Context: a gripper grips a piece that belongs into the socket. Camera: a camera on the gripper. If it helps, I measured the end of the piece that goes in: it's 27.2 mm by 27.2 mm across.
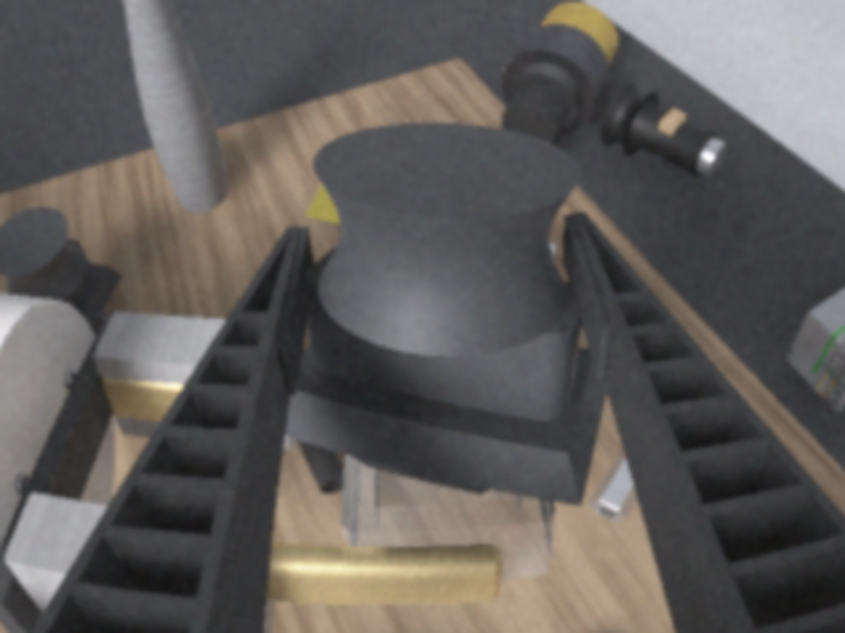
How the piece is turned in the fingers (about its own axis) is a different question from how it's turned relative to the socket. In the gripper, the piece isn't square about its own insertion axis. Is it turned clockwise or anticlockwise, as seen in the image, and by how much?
clockwise, 20°

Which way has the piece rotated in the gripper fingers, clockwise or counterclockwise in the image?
Clockwise

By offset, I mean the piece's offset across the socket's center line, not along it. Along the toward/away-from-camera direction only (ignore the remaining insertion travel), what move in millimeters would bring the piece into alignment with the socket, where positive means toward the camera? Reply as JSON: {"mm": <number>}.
{"mm": -9.9}

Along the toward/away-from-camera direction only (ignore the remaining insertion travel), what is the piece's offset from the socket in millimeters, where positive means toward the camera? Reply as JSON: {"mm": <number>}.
{"mm": 9.9}

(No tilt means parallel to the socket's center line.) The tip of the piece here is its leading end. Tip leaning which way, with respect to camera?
Toward the camera.

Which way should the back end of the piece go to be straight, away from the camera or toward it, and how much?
Toward the camera, 7 degrees.

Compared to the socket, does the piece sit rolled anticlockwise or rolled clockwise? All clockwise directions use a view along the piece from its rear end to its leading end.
clockwise

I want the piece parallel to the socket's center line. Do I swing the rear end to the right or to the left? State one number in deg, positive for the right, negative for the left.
-4

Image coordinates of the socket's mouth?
(444, 450)

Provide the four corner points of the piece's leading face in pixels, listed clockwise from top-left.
(407, 401), (507, 423), (479, 494), (367, 467)

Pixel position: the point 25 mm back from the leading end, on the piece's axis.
(442, 342)

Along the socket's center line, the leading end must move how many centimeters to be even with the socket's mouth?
1.35 cm

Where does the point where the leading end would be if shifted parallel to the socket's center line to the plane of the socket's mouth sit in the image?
(444, 486)
